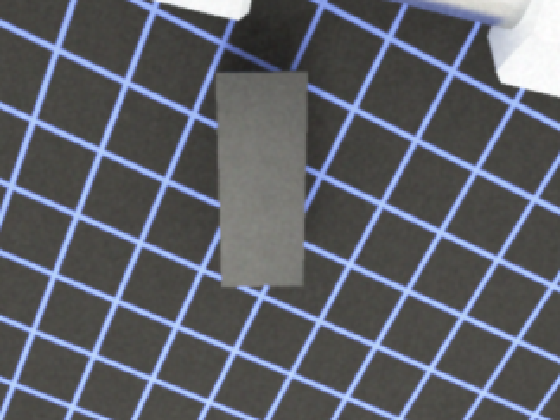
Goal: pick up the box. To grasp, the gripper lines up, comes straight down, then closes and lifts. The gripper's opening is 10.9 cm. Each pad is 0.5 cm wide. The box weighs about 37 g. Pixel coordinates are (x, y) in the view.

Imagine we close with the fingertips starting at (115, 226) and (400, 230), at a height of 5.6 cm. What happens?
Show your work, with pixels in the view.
Way in: clear.
The fingers overlap it by 0.3 cm from their tips.
Width at the pads: 3.1 cm
Once gripped, the pads press on it head-on.
Weight: about 37 g
Center of mass: (259, 173), 1.7 cm horizontally from the middle of where it's gripped
The pads can hold that.
Answer: It's held firmly, and lifts cleanly.
